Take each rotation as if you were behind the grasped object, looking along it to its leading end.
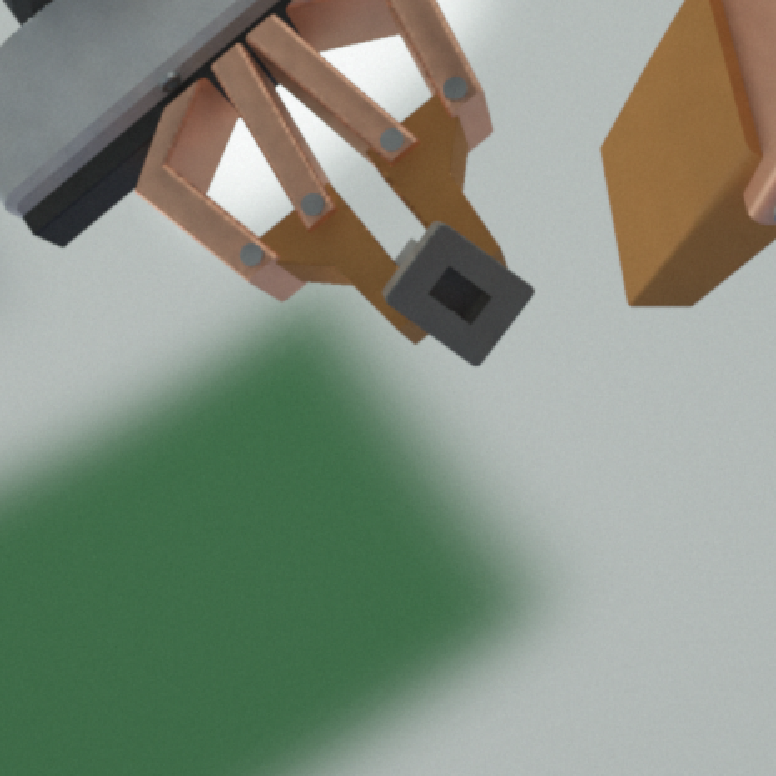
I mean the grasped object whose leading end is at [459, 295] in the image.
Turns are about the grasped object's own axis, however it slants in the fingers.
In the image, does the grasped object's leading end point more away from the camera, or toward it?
toward
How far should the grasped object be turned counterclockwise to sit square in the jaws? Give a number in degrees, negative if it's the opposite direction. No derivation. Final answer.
15
